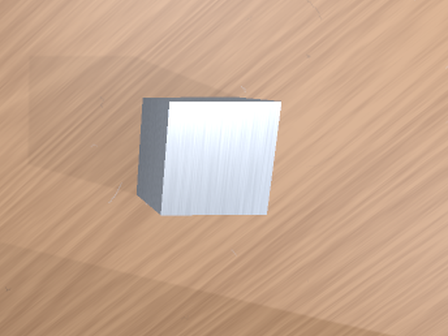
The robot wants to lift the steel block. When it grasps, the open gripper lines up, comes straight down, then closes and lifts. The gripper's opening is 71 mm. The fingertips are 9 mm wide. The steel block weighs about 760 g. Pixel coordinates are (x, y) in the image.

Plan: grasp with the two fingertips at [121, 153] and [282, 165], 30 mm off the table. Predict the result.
It's held firmly, and lifts cleanly.
